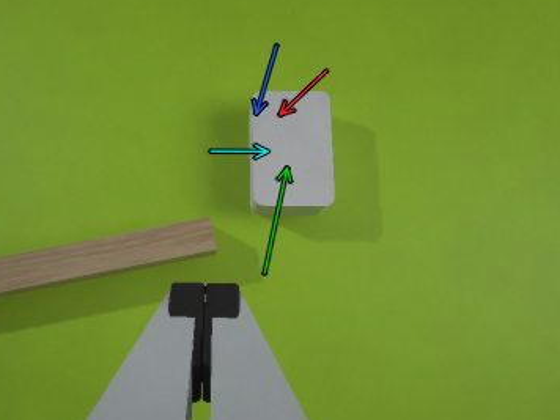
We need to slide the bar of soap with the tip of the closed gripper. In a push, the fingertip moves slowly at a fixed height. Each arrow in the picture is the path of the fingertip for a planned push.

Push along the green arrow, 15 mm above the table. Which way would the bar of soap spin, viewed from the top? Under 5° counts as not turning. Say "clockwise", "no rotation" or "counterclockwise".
no rotation
